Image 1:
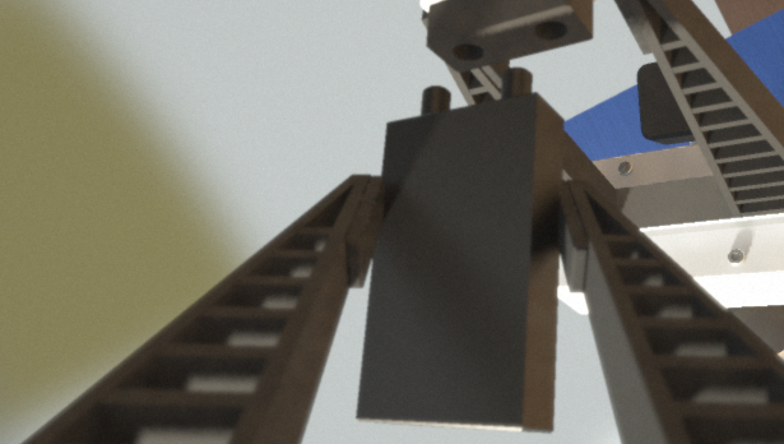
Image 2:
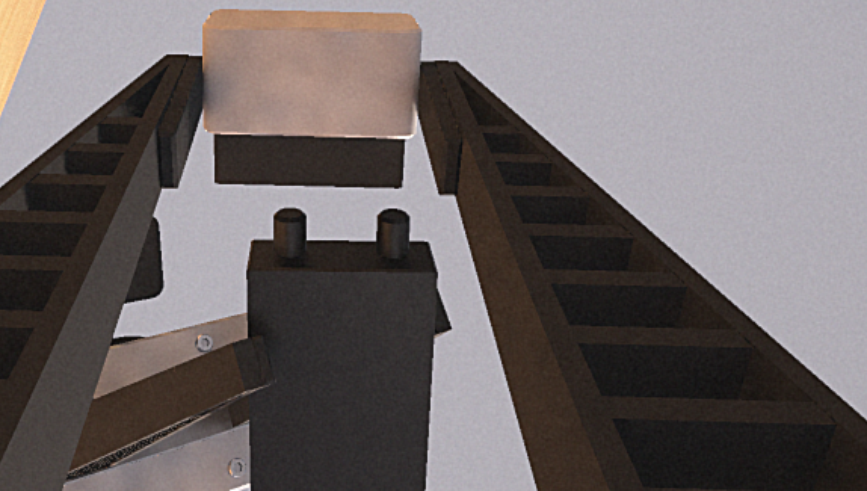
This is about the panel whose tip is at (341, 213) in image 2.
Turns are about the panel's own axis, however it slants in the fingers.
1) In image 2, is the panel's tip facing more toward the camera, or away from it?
Toward
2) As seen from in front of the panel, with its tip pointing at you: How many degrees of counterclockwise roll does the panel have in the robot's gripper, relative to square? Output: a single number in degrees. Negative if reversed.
-31.2
